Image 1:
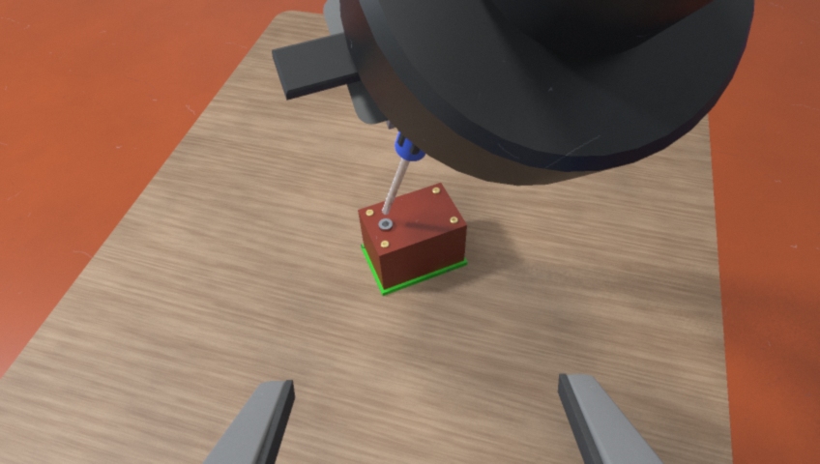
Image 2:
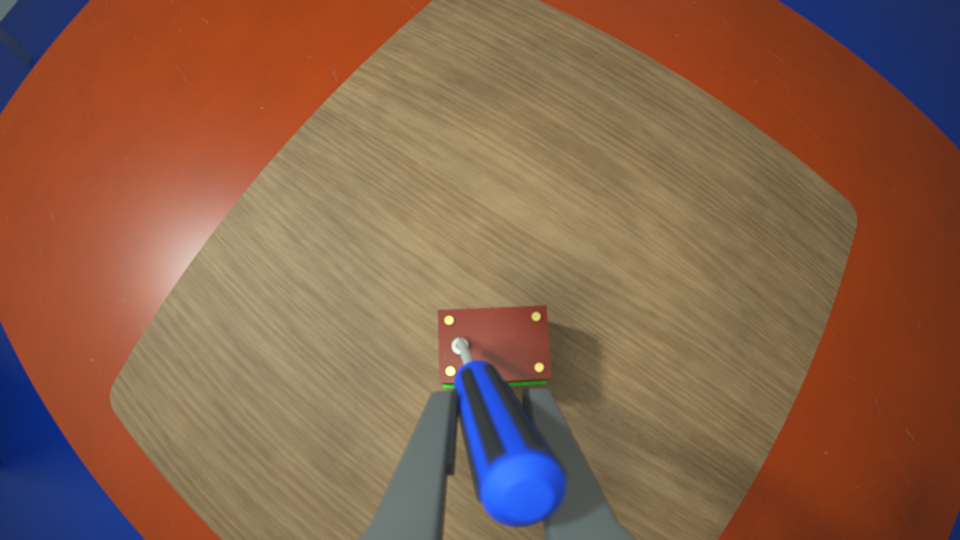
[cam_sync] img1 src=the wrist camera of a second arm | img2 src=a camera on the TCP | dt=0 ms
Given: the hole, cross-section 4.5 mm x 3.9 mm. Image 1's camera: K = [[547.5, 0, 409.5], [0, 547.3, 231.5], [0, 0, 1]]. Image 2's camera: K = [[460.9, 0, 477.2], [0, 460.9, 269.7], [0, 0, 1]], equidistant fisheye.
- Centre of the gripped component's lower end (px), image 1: (385, 211)
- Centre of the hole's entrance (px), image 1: (385, 223)
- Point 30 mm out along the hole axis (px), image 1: (381, 187)
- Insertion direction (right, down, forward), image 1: [0.03, 0.61, 0.79]
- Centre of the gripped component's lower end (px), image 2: (460, 341)
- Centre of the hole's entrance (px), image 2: (460, 345)
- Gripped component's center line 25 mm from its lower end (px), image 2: (465, 353)
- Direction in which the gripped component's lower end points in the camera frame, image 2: [-0.11, -0.04, 0.99]
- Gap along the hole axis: 9 mm
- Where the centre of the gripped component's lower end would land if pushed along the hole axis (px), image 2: (461, 344)
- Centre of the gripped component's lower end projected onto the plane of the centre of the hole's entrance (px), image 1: (386, 222)
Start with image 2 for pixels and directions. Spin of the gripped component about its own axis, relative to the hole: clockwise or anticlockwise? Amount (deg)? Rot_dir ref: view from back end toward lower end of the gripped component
Unclear from this view: somewhere between 7° clockwise and 21° anticlockwise. A closer look or another angle would help.
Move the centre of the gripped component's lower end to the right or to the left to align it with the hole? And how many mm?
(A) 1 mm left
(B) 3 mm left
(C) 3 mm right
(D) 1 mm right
A
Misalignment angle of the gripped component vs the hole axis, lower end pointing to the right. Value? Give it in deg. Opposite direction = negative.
-8
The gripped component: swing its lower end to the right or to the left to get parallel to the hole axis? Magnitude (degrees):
8° right
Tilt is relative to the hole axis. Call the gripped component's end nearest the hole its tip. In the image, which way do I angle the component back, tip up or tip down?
Tip down
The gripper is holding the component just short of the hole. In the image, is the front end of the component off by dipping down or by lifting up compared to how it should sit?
up
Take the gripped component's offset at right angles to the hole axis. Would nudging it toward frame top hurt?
Yes
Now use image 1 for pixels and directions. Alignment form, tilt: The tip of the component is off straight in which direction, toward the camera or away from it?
The tip is off straight by 16° away from the camera.
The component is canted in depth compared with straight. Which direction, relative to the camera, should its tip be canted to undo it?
Toward the camera
